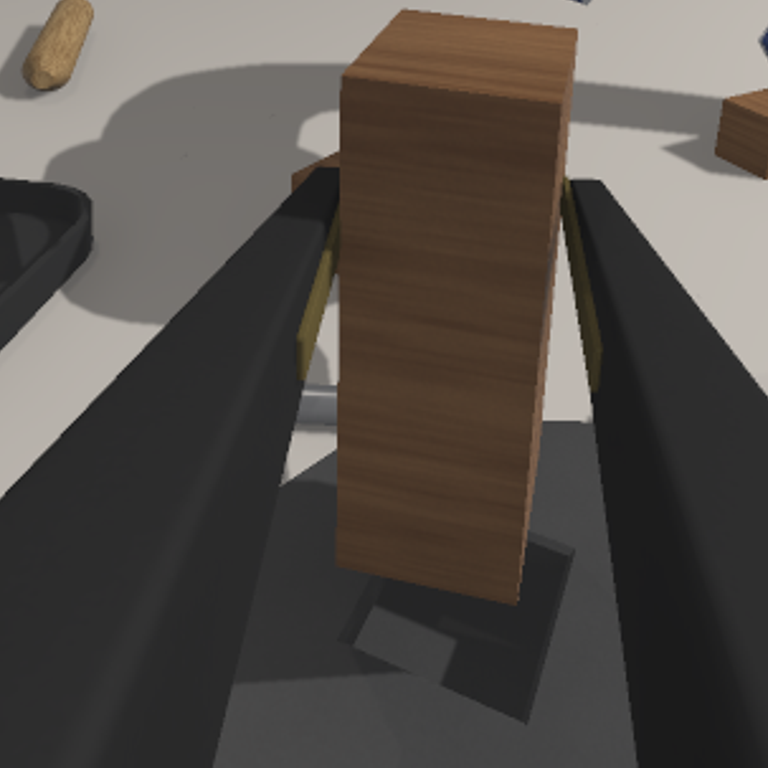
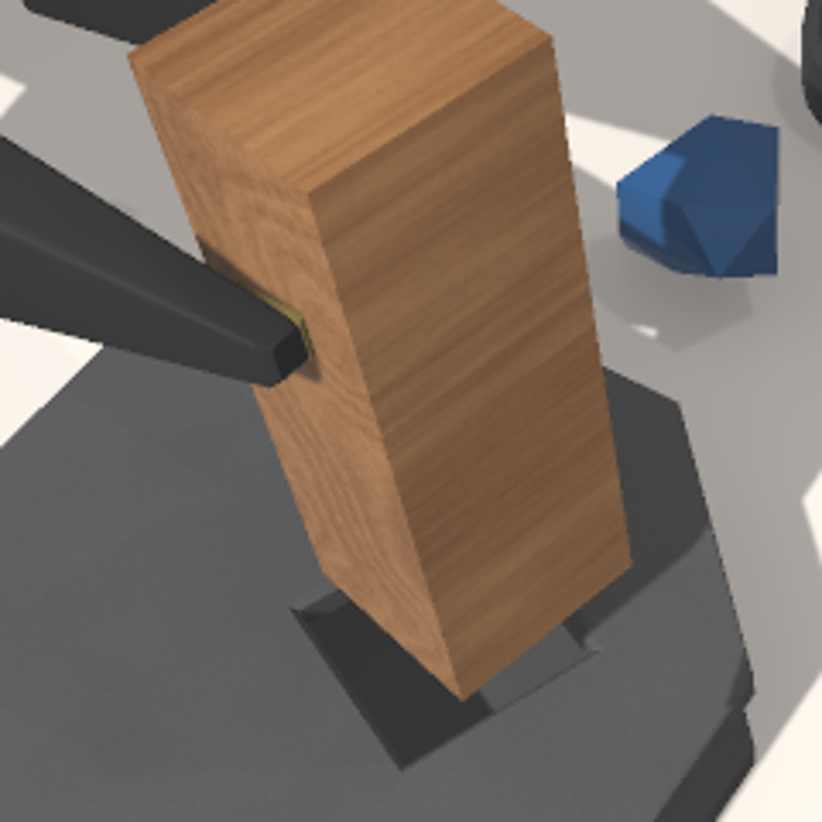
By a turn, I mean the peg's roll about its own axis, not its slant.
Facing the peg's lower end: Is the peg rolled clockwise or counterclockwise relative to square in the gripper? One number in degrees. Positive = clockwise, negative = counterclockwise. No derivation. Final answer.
-11

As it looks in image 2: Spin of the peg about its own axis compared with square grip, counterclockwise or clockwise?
Clockwise
